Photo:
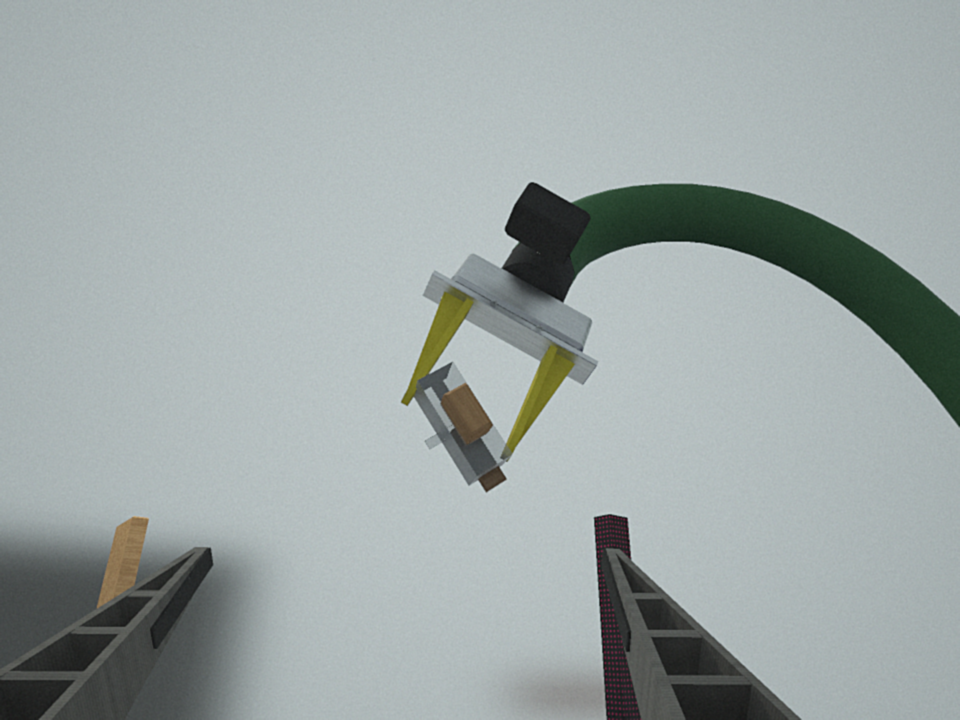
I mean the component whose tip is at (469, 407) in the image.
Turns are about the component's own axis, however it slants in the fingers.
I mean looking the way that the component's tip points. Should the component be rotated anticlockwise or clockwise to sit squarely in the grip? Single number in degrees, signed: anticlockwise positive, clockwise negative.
-30

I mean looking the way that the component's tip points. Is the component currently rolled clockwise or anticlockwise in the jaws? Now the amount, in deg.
30° anticlockwise

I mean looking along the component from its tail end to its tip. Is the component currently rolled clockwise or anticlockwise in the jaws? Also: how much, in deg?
30° anticlockwise
